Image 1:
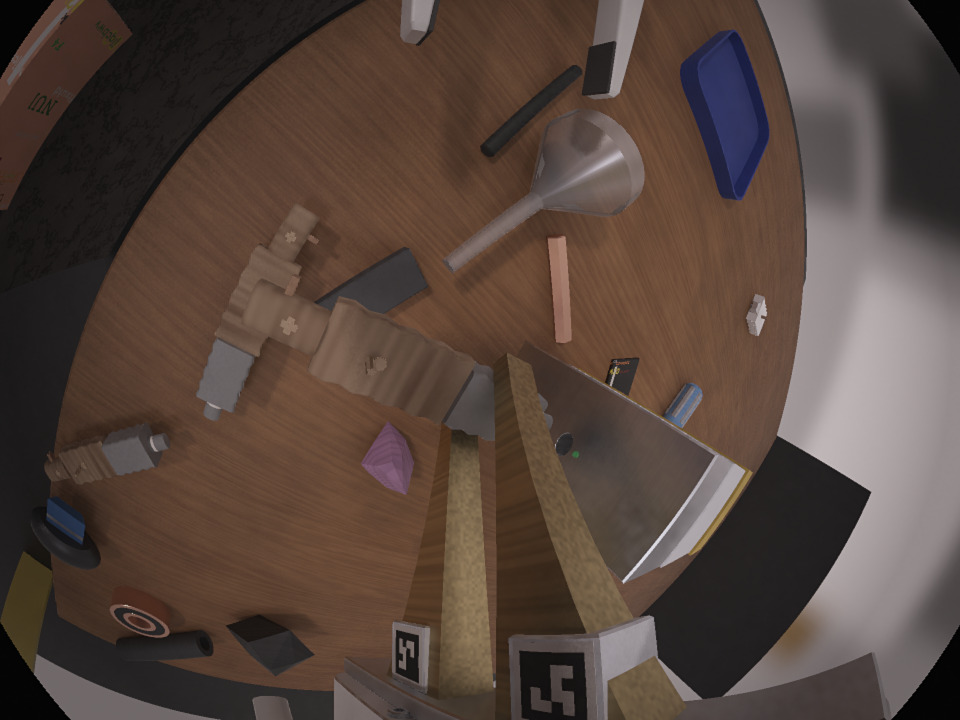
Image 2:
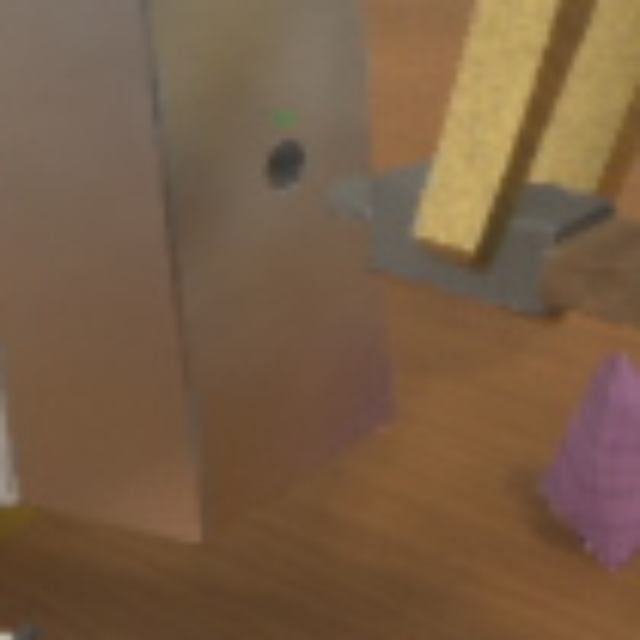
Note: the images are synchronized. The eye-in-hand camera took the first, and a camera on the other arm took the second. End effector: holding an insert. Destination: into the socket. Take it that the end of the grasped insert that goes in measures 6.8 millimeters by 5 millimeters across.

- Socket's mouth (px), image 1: [563, 444]
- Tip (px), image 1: [545, 425]
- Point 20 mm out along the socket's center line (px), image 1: [522, 432]
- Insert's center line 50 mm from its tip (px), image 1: [388, 362]
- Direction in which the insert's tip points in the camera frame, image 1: [0.80, 0.39, 0.46]
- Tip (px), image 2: [342, 195]
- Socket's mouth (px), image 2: [286, 165]
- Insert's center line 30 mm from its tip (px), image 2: [562, 254]
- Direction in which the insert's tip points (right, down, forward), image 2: [-0.87, -0.23, 0.42]
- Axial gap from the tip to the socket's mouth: 10.7 mm
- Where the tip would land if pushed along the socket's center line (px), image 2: [270, 187]
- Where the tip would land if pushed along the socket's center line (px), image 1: [565, 432]
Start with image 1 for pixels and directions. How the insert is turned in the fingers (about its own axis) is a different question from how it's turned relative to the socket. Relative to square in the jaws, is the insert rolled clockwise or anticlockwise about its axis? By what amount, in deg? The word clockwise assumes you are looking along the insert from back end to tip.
Anticlockwise, 31.2°
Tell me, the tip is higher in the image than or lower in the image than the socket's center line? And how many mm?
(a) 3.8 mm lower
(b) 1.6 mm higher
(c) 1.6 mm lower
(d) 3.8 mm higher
d
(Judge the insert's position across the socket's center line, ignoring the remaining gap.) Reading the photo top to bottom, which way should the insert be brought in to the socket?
Toward the bottom
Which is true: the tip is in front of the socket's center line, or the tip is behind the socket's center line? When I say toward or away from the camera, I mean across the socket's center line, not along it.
Behind
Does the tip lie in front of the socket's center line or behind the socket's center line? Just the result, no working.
Behind
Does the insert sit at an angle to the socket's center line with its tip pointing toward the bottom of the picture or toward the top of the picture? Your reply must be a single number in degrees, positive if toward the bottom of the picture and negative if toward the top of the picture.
1.8
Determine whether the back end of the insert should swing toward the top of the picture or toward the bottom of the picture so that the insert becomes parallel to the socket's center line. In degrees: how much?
Down, 1.8°
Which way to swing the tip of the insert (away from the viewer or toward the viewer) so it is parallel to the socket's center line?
Away
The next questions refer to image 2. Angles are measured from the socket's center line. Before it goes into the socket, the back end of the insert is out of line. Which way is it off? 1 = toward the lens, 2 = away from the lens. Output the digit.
2
